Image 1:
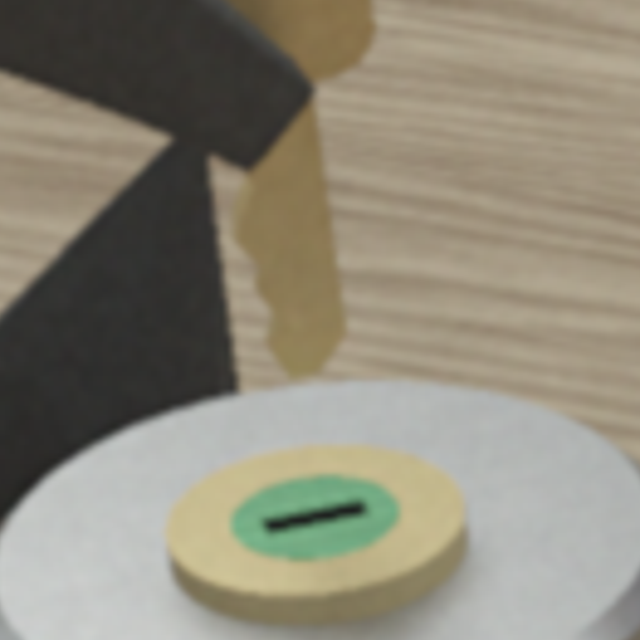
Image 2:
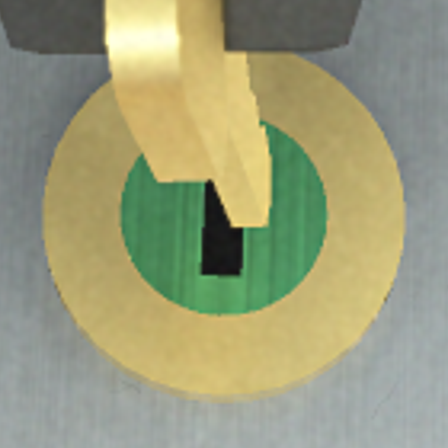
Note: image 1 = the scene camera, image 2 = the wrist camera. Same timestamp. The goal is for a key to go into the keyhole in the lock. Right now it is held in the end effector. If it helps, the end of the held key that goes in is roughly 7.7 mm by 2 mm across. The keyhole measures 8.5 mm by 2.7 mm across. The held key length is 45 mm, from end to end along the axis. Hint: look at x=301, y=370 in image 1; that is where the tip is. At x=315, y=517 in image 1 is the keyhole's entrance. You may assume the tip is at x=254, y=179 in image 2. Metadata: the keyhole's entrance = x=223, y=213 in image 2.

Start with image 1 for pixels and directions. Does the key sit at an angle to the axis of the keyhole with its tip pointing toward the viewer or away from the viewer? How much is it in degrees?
8 deg away
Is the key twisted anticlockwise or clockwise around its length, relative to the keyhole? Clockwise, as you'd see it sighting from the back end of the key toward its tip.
anticlockwise
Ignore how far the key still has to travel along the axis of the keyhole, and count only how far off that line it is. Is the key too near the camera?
No
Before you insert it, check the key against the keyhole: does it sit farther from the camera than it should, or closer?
Farther
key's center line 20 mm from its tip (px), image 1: x=270, y=160
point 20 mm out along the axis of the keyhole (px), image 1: x=285, y=296
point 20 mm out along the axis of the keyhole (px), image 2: x=227, y=131
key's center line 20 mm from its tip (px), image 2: x=213, y=70
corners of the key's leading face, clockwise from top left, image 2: x=237, y=161, x=270, y=160, x=270, y=196, x=238, y=198
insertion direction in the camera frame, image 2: [0.00, 0.34, 0.94]
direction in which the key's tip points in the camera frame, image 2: [0.13, 0.37, 0.92]
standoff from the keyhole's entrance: 12.4 mm
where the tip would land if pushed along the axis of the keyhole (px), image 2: x=250, y=226
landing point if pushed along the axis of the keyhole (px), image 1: x=319, y=505
